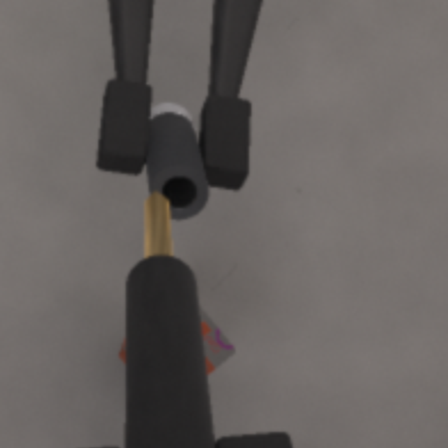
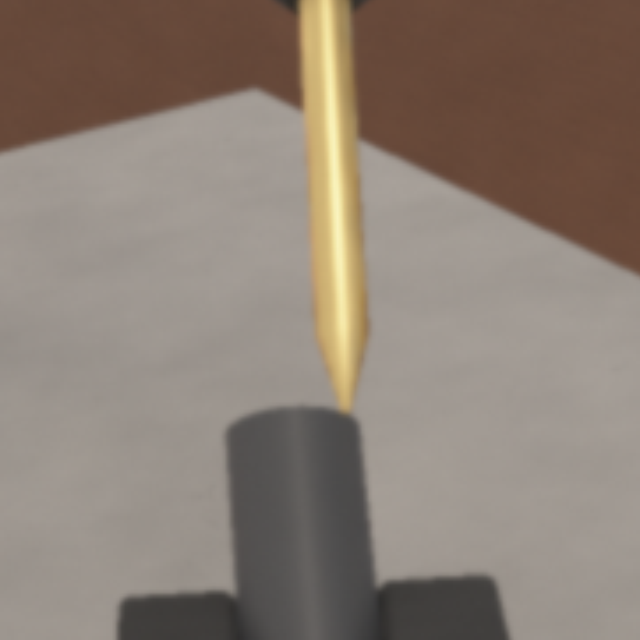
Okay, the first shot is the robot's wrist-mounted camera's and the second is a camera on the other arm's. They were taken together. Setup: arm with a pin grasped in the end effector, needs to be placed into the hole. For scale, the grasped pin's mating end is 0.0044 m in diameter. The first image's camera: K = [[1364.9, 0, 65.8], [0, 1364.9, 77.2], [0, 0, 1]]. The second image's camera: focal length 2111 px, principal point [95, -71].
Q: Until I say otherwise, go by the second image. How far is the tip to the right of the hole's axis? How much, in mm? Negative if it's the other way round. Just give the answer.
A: 4.4

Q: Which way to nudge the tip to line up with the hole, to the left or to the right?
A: Left

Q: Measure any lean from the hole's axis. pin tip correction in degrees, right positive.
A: 3

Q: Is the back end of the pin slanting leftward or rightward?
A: It slants rightward.

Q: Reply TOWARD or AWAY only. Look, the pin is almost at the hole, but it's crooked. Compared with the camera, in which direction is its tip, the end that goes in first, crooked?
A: AWAY

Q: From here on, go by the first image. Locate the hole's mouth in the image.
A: [179, 193]

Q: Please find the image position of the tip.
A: [155, 192]

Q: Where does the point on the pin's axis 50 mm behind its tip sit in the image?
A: [162, 316]

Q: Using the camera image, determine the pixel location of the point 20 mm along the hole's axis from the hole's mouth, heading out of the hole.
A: [188, 241]

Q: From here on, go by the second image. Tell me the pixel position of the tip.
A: [346, 413]

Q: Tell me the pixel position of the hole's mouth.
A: [292, 432]

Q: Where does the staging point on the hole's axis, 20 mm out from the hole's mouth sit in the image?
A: [273, 206]

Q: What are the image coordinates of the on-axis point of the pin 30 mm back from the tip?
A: [328, 81]

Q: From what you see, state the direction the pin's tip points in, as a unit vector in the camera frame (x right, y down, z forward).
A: [-0.01, 0.84, -0.54]

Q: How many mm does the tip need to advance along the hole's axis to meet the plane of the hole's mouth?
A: 1.2 mm

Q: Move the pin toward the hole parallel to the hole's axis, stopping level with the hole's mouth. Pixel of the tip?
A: [347, 428]

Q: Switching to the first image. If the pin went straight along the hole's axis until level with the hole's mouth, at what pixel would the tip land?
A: [155, 189]

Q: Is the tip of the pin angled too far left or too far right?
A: Too far right
